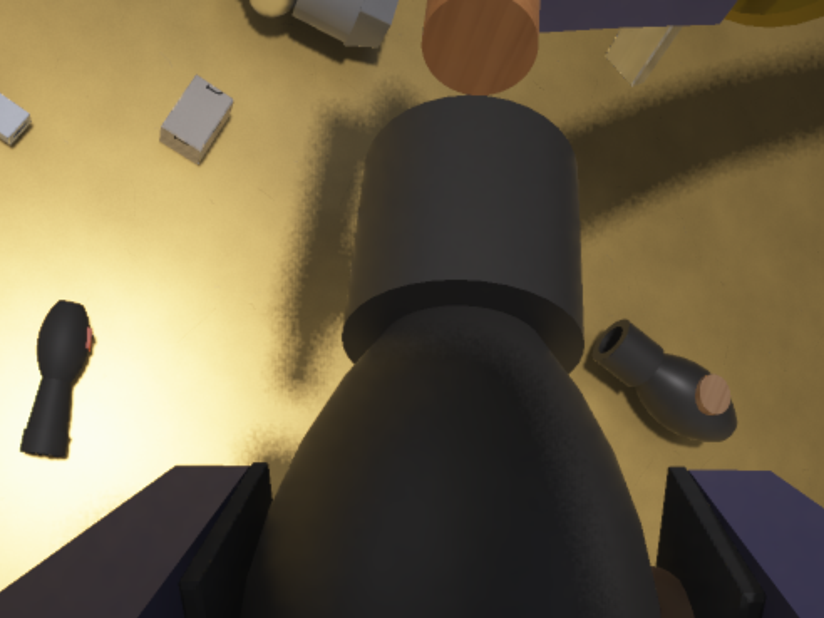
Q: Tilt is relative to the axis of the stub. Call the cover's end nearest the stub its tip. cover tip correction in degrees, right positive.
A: 1.6

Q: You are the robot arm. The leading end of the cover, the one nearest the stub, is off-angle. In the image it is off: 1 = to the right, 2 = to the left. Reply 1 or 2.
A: 2
